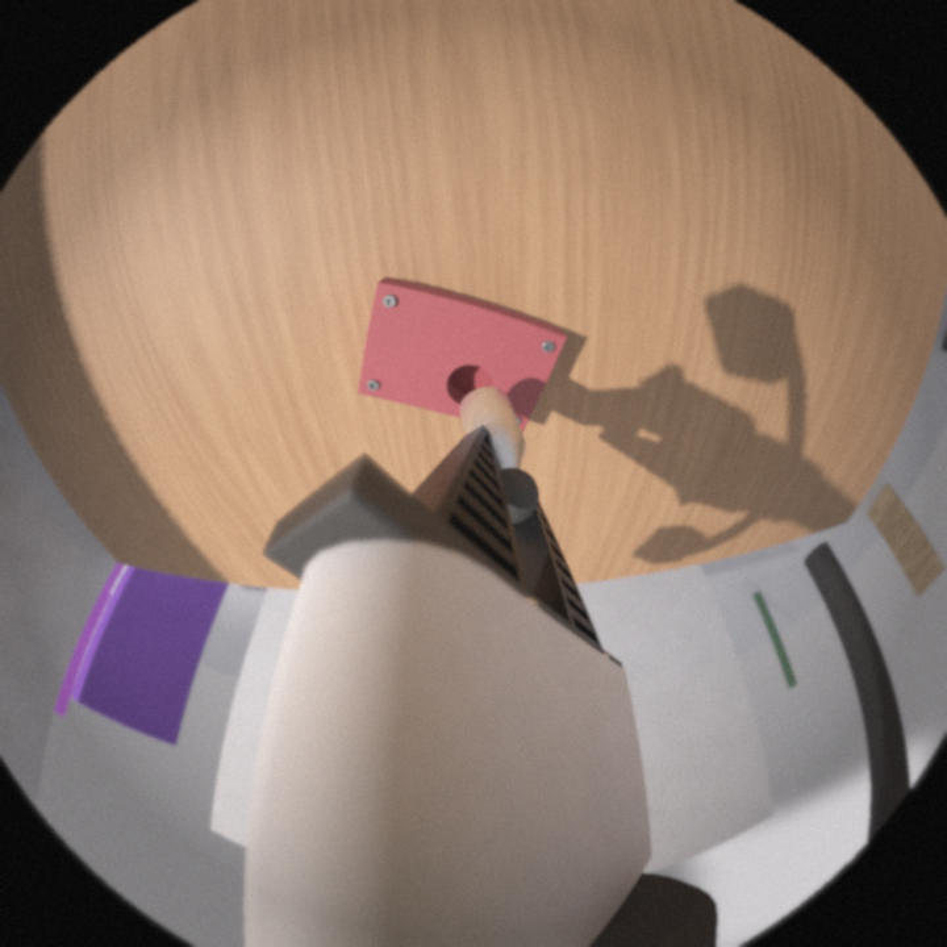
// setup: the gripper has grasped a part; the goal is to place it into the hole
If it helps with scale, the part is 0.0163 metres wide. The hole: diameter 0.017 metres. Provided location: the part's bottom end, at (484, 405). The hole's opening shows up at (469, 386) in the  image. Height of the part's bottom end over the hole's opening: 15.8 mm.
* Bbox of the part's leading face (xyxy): [461, 387, 507, 422]
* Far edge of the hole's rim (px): (471, 406)
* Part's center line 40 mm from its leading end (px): (516, 514)
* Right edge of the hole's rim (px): (493, 384)
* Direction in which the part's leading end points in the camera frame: [-0.17, -0.81, 0.57]
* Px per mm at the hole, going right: 2.8
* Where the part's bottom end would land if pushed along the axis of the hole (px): (482, 384)
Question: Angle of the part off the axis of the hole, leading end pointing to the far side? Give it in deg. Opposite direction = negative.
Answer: -15
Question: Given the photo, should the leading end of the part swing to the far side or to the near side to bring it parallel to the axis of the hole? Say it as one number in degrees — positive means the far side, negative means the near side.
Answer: 15
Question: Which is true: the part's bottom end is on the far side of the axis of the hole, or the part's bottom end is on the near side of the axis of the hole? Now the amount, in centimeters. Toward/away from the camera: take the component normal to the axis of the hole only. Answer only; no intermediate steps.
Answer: Near side, 0.04 cm
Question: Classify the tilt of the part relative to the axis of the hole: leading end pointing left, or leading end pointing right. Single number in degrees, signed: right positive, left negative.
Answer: -9
